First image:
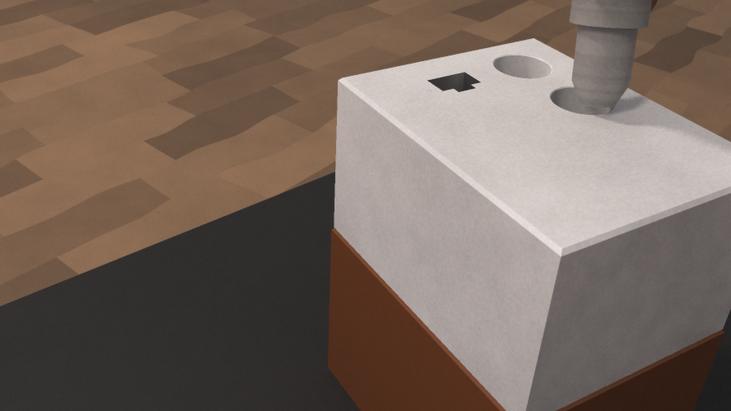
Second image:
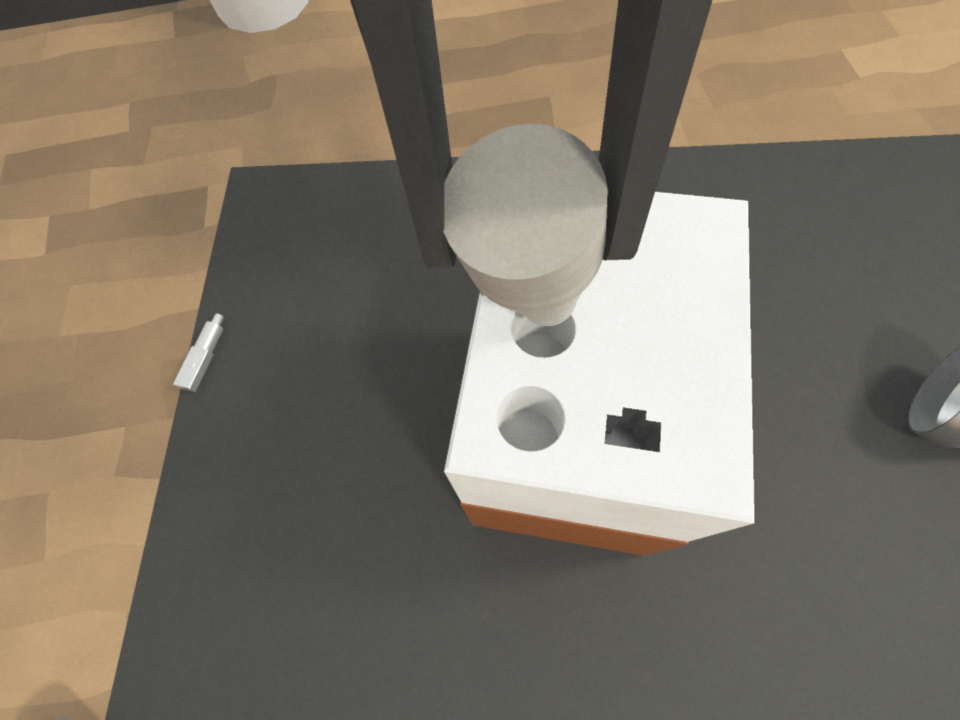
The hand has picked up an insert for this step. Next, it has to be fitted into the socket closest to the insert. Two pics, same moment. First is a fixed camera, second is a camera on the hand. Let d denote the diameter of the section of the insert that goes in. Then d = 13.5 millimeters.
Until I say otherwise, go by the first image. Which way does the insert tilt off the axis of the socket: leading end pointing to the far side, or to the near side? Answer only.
near side
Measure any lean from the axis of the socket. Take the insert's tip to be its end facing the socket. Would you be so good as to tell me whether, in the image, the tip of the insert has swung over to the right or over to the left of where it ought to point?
It has swung 5° over to the right.
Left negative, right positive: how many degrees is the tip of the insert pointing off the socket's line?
5°
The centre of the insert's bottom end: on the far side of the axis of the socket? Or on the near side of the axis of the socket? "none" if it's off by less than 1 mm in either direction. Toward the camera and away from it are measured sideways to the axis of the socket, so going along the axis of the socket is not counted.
near side
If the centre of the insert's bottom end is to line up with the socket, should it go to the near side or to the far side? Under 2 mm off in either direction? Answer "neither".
far side
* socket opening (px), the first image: (582, 100)
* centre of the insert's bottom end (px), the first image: (597, 104)
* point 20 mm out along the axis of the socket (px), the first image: (599, 22)
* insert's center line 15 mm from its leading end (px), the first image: (605, 41)
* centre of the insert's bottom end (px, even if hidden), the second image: (549, 304)
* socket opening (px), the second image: (543, 327)
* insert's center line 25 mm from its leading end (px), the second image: (539, 267)
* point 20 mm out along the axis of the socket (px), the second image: (548, 284)
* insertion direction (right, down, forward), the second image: [0.06, 0.39, 0.92]
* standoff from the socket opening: 2 mm
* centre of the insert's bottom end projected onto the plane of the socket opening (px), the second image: (549, 308)
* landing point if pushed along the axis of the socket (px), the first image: (596, 110)
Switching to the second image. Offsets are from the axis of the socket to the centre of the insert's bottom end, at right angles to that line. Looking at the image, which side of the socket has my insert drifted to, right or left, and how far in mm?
Right, 1 mm
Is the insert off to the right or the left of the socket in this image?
The right
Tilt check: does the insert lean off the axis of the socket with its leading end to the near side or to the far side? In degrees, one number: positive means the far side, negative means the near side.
13
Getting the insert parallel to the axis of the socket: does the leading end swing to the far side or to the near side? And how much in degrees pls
13° to the near side
